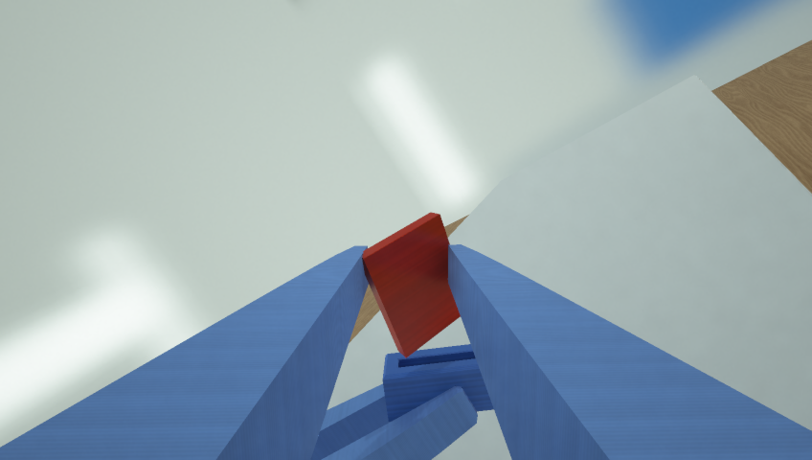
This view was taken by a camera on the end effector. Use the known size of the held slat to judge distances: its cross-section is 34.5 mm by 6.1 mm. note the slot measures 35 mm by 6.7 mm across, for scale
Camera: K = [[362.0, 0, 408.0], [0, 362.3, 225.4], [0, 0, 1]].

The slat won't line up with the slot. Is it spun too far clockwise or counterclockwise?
It's spun 30° too far counterclockwise.
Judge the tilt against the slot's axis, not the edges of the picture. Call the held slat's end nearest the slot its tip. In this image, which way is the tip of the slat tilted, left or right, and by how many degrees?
Right, 11 degrees
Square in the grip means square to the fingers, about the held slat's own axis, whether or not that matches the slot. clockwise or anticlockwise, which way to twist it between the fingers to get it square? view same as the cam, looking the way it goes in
clockwise
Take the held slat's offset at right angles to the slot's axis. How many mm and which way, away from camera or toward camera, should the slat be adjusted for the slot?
4.9 mm away from the camera.
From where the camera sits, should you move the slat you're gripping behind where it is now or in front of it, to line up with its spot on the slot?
Behind
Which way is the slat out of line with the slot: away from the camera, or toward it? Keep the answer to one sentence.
It is out of line toward the camera.
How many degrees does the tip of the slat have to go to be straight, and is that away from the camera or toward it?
14°, toward the camera
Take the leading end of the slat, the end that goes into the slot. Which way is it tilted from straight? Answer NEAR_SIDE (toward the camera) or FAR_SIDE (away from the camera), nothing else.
FAR_SIDE
